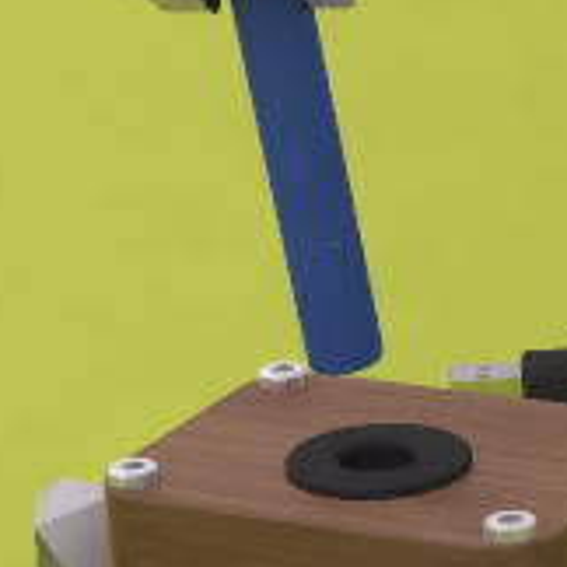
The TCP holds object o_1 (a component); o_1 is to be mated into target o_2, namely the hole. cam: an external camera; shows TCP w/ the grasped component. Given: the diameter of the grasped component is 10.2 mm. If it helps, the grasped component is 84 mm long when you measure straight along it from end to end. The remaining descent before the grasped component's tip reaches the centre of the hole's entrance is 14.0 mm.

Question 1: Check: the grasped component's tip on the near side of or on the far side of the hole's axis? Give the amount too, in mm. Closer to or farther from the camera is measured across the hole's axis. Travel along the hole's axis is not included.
0.3 mm to the far side
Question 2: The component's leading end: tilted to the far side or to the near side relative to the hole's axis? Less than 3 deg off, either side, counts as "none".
Far side
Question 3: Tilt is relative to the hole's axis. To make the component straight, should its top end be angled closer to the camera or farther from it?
It should be angled farther from the camera.
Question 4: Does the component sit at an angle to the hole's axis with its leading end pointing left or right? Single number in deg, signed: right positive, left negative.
7.0
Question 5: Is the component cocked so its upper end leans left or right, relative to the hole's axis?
Left
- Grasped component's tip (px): [346, 356]
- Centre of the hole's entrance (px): [378, 454]
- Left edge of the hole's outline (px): [337, 457]
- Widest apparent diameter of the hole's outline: 80 px
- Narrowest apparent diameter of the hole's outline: 28 px
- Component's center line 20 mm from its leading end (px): [317, 221]
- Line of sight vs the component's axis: 62.3 deg
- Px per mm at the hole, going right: 7.6
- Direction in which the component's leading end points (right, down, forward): [0.19, 0.88, 0.43]
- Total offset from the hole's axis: 3.3 mm
